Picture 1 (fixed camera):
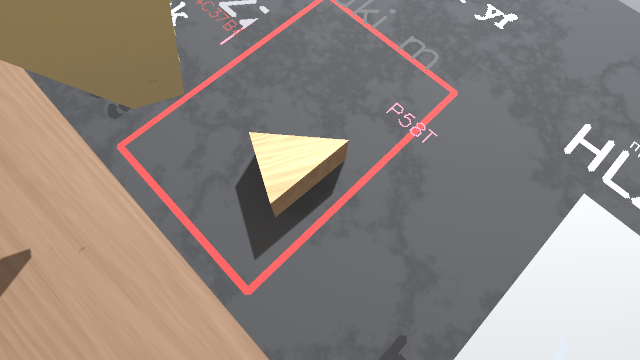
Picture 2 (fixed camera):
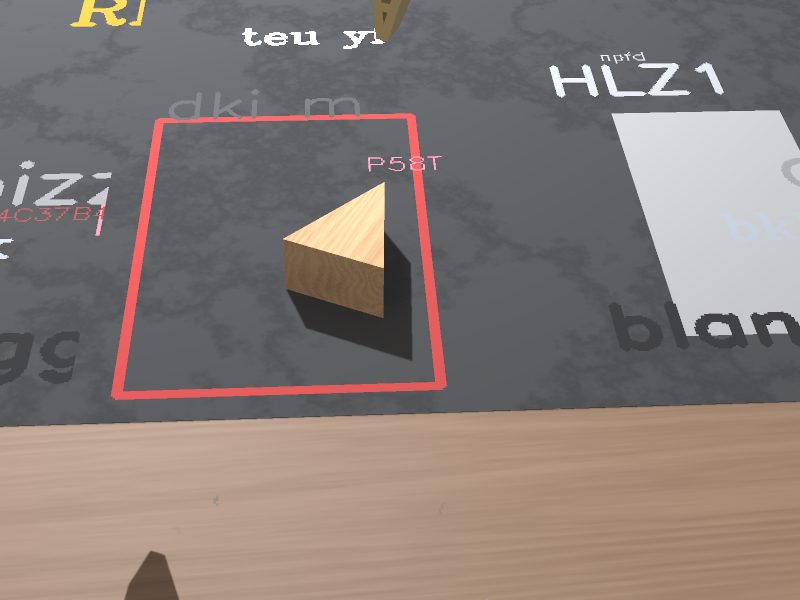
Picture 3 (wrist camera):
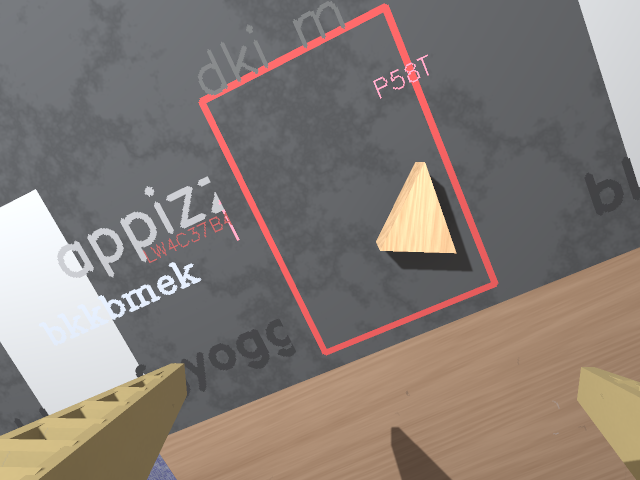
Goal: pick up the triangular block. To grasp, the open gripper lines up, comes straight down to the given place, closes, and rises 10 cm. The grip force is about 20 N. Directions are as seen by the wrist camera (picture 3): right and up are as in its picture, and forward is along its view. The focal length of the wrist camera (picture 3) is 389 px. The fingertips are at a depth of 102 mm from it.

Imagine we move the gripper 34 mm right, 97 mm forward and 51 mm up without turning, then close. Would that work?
Yes.

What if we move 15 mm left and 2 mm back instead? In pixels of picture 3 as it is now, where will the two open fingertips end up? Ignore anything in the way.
(127, 381) and (524, 385)

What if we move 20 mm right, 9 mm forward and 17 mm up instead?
(265, 311) and (629, 312)
